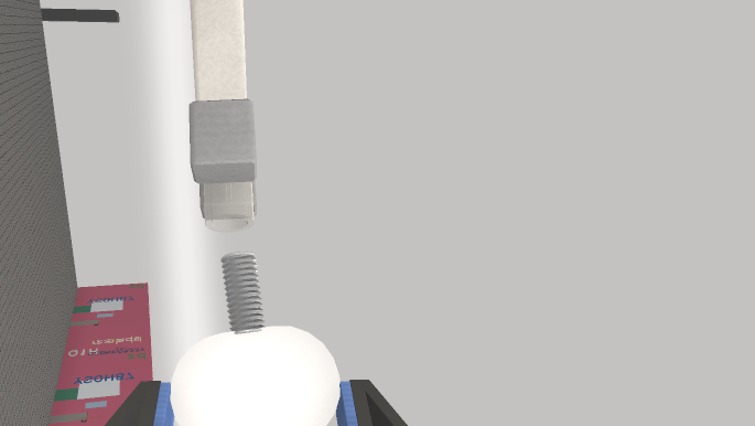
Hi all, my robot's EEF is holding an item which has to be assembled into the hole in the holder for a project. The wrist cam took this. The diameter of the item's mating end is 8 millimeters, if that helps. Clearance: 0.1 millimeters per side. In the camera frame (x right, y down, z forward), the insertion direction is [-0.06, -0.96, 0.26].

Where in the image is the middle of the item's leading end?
[237, 256]
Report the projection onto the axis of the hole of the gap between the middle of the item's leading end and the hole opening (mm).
8
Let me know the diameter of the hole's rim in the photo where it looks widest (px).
36
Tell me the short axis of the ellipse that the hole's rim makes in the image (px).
13
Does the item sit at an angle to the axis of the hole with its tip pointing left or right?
left
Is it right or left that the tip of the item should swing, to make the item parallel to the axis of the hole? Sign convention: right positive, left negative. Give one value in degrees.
5
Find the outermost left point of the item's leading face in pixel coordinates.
[220, 258]
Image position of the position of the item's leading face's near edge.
[237, 251]
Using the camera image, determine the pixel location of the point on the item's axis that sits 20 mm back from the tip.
[249, 345]
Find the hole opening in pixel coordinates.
[229, 223]
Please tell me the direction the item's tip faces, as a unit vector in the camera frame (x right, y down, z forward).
[-0.13, -0.97, 0.19]
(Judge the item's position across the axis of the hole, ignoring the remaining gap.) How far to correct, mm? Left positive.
2 mm
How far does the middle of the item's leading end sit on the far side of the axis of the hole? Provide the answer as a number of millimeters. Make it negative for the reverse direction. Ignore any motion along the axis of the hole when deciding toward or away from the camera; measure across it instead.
-1
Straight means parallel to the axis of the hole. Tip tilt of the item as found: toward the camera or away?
As found, the tip is tilted 4° toward the camera.
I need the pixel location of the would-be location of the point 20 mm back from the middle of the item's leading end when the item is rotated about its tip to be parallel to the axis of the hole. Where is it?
[242, 344]
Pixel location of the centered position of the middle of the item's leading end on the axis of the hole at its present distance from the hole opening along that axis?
[231, 257]
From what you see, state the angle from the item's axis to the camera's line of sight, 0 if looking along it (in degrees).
76
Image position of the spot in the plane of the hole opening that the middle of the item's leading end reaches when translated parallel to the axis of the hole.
[236, 222]
